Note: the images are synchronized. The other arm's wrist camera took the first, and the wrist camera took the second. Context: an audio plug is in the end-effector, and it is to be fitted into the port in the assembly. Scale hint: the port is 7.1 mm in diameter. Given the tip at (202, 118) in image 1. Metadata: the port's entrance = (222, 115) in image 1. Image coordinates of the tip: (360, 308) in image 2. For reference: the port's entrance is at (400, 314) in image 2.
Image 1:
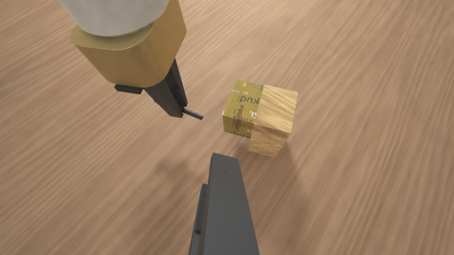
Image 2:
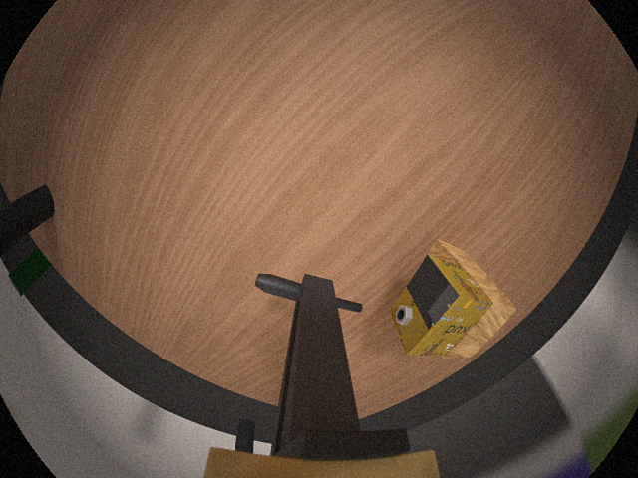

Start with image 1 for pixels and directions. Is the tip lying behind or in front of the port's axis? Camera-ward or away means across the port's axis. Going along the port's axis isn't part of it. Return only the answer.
Behind
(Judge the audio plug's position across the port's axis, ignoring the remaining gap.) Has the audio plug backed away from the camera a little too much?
Yes
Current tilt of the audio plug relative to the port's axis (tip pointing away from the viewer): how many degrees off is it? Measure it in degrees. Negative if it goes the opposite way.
+2
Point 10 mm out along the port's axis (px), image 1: (215, 113)
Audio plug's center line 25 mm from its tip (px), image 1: (185, 111)
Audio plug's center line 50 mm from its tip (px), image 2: (291, 290)
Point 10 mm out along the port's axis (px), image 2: (389, 312)
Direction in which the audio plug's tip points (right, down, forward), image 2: [0.88, 0.33, 0.33]
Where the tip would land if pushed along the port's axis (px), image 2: (392, 314)
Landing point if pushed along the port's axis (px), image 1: (221, 122)
